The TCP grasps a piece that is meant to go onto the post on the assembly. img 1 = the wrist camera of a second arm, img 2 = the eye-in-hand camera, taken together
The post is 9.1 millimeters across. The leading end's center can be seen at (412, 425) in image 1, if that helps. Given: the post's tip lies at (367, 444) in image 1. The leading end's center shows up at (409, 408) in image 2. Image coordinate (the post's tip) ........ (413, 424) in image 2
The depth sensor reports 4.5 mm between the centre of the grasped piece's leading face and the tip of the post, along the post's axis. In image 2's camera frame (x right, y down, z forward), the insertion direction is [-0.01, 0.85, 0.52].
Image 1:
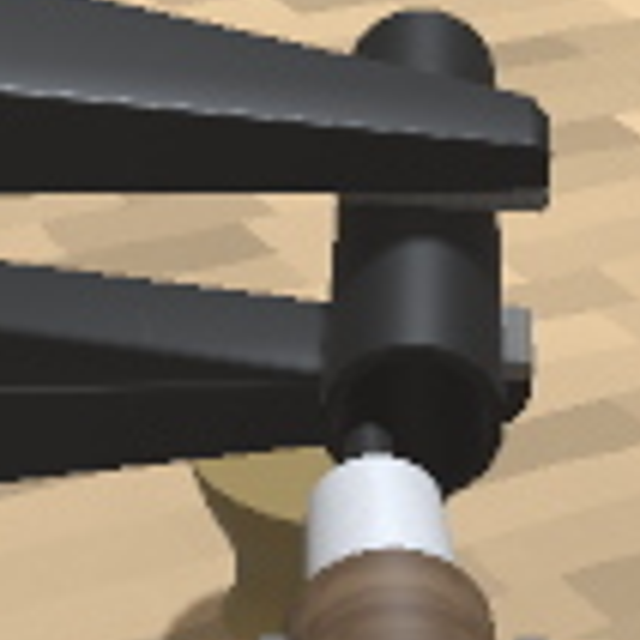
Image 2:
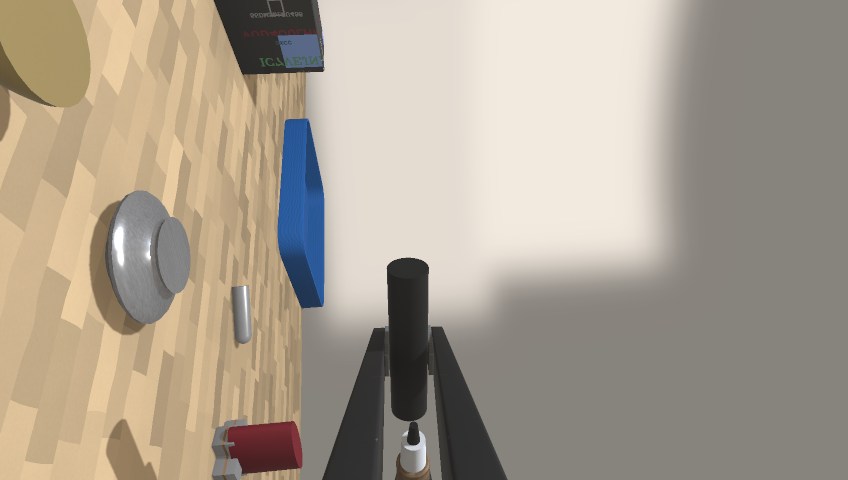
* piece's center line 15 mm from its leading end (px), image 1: (415, 310)
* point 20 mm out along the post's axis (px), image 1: (351, 284)
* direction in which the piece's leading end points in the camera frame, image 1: [-0.03, 0.45, -0.89]
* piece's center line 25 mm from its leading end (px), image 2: (408, 347)
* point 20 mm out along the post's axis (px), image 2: (414, 382)
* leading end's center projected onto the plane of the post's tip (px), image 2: (409, 417)
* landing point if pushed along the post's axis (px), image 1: (417, 464)

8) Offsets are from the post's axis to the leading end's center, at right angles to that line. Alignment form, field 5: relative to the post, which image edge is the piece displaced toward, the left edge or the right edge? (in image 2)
Left edge

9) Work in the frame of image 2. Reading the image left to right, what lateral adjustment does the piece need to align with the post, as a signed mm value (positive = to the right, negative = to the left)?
+1.6 mm

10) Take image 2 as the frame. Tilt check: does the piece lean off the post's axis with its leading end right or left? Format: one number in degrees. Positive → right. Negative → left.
1

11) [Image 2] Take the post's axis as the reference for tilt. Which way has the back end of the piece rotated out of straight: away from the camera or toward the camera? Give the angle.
Away from the camera, 5°

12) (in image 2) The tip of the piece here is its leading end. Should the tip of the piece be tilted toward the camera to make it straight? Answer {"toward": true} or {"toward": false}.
{"toward": false}

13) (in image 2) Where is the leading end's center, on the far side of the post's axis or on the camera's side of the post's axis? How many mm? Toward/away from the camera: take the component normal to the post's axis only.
3.1 mm to the far side

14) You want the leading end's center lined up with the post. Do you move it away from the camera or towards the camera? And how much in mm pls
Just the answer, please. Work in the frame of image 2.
3.1 mm towards
